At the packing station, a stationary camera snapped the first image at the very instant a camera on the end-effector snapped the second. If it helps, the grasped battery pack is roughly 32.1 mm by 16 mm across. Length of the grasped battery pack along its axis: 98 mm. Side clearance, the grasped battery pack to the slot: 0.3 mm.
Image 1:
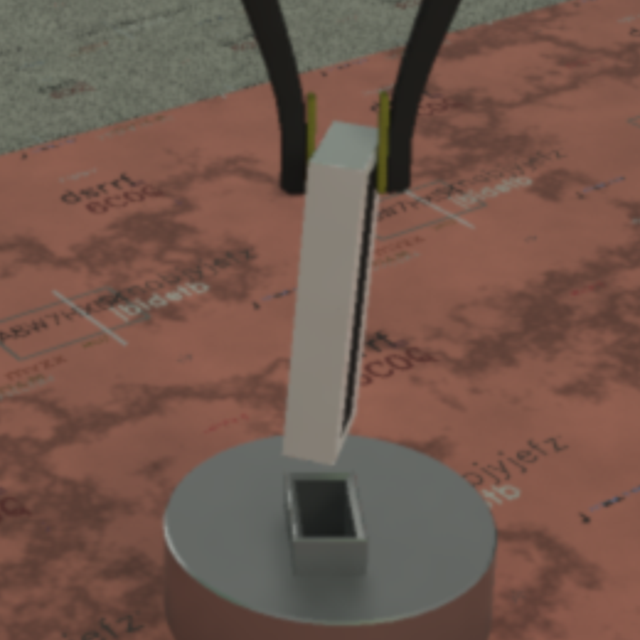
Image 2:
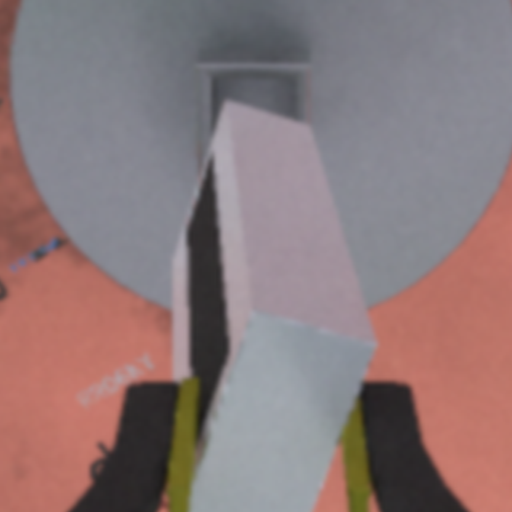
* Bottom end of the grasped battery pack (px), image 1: (319, 434)
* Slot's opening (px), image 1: (325, 504)
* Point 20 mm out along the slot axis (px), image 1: (327, 449)
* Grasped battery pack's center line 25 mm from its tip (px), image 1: (326, 364)
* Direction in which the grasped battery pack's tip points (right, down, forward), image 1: [-0.04, 0.92, 0.39]
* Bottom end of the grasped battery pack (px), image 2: (240, 193)
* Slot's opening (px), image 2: (253, 160)
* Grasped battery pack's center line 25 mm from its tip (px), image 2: (246, 239)
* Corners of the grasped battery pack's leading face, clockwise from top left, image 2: (225, 99), (309, 124), (254, 282), (173, 259)
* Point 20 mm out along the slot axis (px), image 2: (252, 192)
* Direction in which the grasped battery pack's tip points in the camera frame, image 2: [-0.06, -0.37, 0.93]
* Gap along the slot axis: 25 mm
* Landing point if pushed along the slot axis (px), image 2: (242, 154)
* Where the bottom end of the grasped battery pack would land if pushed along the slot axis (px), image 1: (317, 502)

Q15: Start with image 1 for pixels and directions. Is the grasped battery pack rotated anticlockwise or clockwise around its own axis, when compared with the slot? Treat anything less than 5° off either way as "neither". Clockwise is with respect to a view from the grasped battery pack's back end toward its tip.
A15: Clockwise

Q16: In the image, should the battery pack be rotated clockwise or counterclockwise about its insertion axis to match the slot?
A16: counterclockwise

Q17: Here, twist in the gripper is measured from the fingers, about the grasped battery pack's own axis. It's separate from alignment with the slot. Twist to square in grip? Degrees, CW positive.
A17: -18°

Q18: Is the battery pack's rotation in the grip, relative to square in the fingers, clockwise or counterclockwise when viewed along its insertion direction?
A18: Clockwise

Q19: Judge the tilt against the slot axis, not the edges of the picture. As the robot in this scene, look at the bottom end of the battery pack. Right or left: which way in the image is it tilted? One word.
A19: left

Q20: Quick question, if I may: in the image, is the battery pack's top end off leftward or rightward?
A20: It is off 3° rightward.

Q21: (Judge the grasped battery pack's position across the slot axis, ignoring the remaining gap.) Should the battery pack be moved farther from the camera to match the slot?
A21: No

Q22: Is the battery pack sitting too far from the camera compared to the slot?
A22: Yes
